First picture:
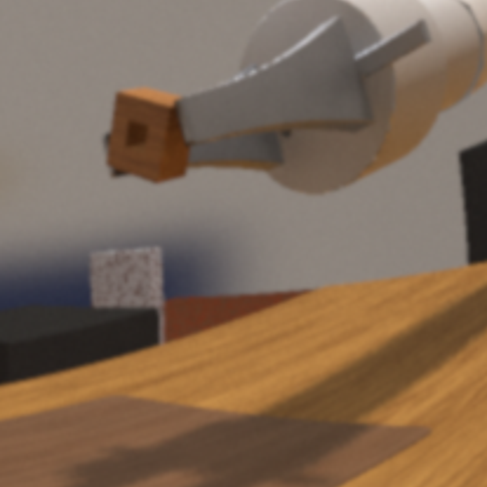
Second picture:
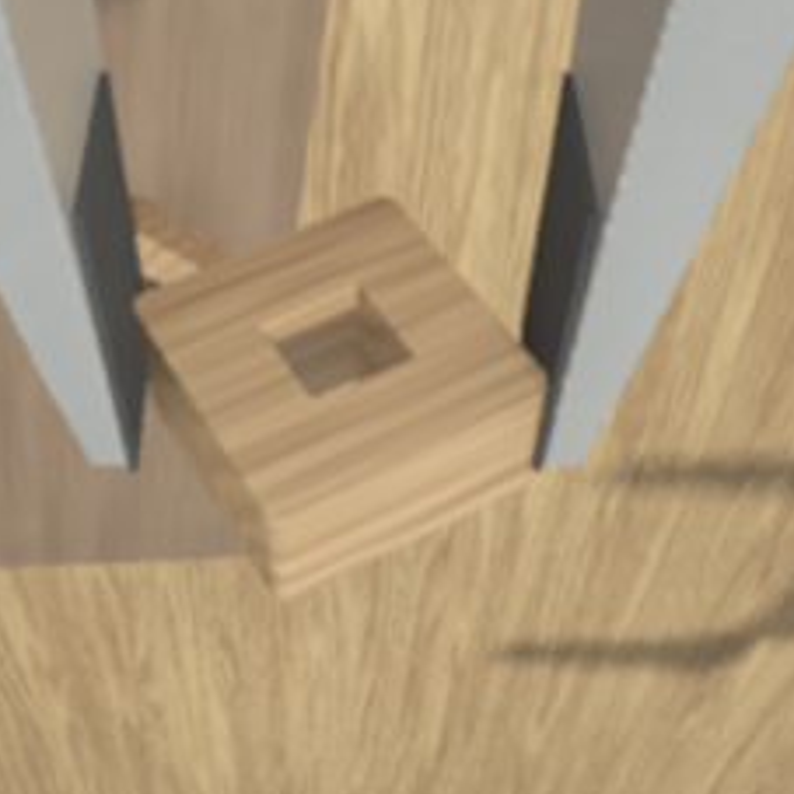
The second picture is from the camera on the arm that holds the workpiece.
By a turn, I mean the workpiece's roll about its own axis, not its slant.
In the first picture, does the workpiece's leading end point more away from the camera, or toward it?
toward
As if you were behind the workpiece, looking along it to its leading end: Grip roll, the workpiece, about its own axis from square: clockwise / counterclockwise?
counterclockwise
